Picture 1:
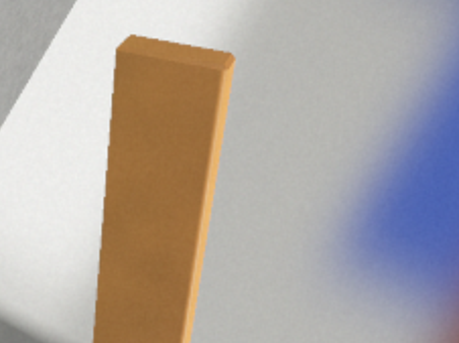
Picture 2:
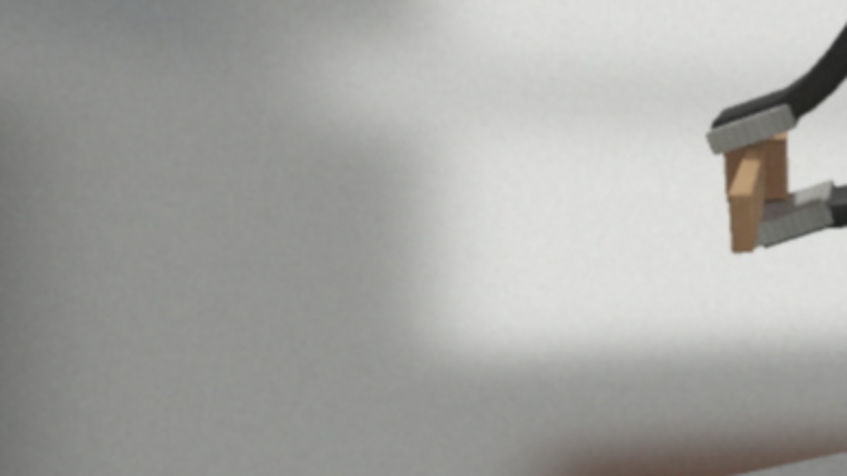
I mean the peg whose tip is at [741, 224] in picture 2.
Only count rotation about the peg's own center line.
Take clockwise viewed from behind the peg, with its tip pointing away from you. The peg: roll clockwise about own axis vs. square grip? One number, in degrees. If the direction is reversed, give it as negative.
-19.3
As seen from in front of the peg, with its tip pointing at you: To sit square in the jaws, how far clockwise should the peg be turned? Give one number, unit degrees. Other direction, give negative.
-19.3
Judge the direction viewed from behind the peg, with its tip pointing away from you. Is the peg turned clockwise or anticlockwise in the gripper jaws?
Anticlockwise
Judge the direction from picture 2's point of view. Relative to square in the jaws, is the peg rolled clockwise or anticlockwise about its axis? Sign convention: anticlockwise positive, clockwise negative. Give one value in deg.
-19.3
